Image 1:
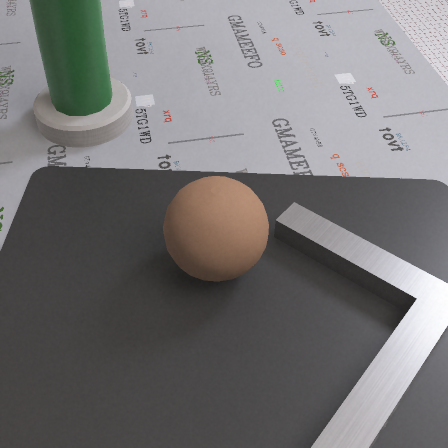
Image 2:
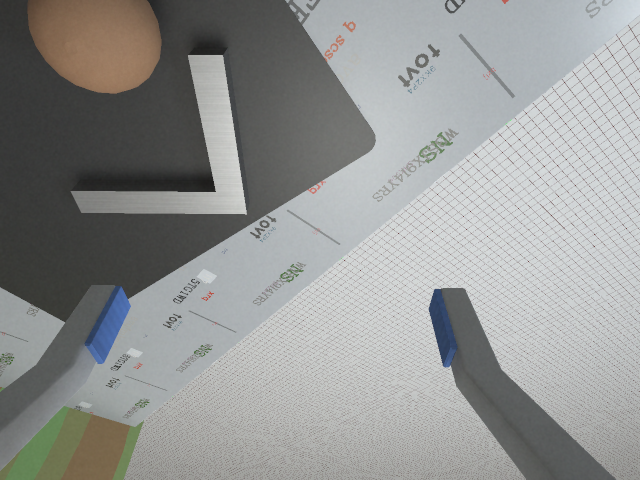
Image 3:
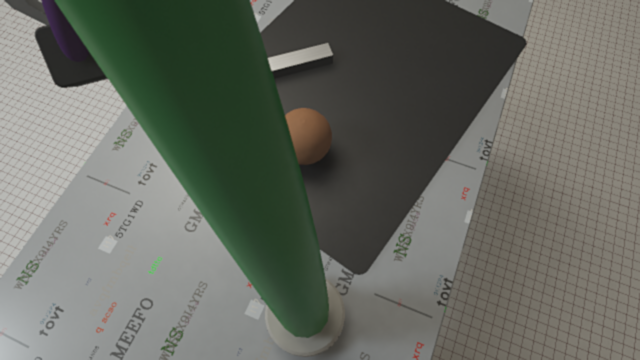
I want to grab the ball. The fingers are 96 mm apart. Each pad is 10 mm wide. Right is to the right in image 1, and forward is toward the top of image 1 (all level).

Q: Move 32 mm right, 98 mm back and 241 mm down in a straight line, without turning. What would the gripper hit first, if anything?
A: The table
